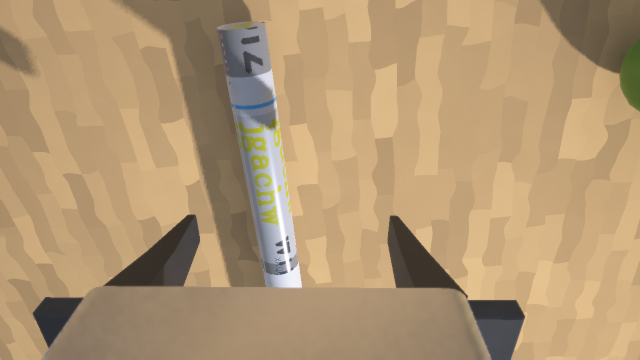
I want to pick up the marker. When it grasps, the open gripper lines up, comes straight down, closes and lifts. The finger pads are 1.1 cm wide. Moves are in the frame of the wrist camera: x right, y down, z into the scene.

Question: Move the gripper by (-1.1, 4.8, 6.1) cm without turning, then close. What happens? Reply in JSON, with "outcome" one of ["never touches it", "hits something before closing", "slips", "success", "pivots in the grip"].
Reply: {"outcome": "success"}

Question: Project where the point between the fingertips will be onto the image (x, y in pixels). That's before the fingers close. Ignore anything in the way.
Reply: (279, 312)

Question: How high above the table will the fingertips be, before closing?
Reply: 0.5 cm
